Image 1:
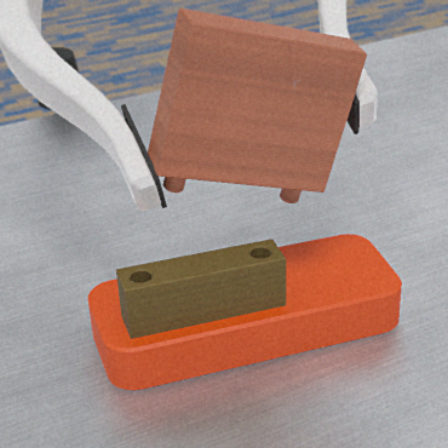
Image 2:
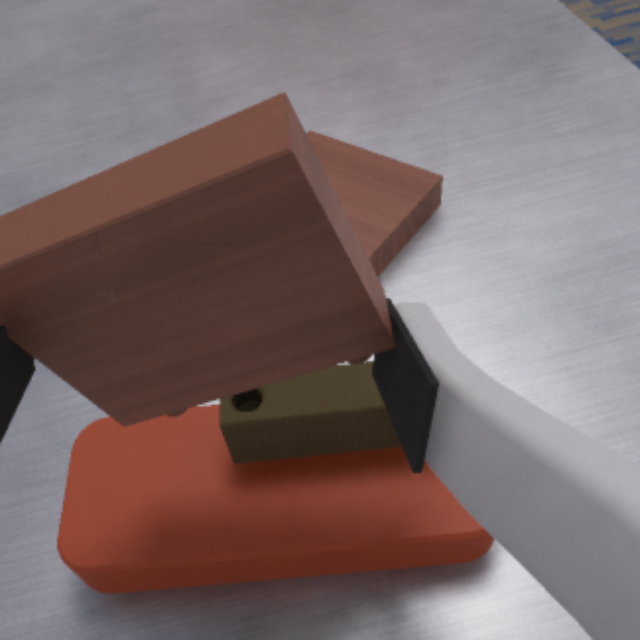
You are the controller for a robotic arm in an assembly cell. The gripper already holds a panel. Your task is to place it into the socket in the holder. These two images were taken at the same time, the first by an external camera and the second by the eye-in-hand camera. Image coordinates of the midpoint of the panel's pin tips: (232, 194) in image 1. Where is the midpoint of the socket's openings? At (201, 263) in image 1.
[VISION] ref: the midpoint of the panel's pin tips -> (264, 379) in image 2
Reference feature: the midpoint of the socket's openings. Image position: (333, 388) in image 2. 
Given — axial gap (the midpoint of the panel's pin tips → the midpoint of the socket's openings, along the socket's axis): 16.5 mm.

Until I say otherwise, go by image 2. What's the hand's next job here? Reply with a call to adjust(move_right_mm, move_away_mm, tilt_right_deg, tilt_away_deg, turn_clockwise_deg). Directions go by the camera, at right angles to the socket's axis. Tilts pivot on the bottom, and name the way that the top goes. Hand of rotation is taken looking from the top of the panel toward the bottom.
adjust(12.7, 6.3, 17, -1, 0)
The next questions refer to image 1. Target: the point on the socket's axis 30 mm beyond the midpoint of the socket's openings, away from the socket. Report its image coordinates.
(196, 171)
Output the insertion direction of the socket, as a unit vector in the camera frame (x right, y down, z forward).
[-0.02, 0.80, 0.60]
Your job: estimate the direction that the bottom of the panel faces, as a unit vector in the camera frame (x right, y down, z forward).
[-0.28, 0.83, 0.48]
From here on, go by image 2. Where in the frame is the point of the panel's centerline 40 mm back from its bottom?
(145, 238)
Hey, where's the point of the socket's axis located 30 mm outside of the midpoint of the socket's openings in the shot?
(321, 293)
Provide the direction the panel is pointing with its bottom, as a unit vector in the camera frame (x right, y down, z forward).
[0.43, 0.56, 0.71]
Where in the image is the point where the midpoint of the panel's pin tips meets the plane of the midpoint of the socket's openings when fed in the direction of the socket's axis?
(276, 425)
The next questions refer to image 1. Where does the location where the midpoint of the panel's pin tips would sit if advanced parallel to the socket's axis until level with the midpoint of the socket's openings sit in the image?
(234, 242)
